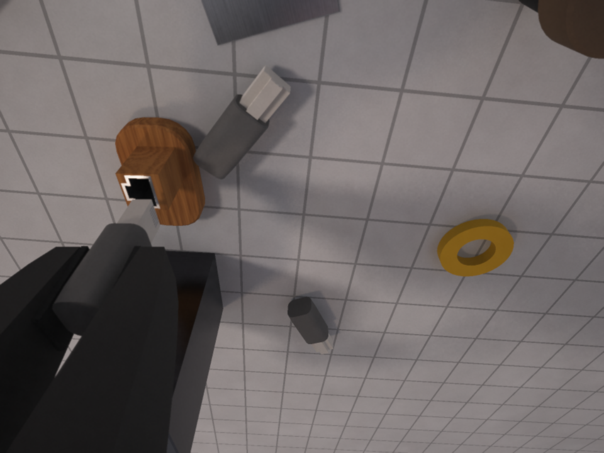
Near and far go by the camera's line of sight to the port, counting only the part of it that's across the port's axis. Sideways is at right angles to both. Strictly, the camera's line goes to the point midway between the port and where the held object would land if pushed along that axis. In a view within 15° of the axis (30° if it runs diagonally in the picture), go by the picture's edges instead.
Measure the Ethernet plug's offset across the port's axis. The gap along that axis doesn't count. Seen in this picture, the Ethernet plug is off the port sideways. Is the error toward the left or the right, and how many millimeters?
Toward the right, 4.6 mm
